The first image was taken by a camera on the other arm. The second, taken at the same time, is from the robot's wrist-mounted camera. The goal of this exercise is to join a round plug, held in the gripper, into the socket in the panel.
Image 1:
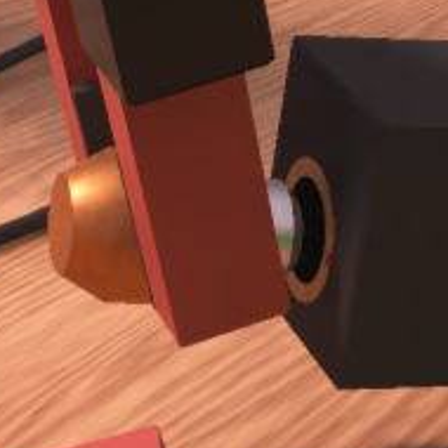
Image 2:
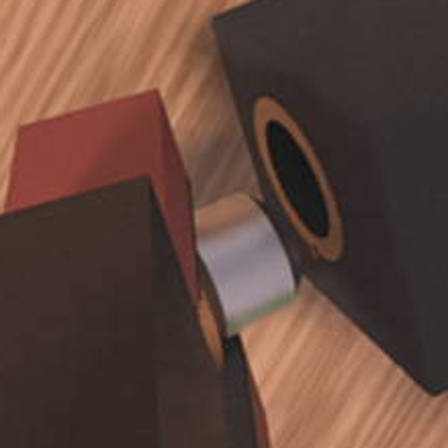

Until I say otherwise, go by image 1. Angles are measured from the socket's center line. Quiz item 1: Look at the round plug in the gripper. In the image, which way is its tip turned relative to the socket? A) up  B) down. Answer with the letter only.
B
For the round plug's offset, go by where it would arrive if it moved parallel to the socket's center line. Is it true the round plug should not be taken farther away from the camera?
No
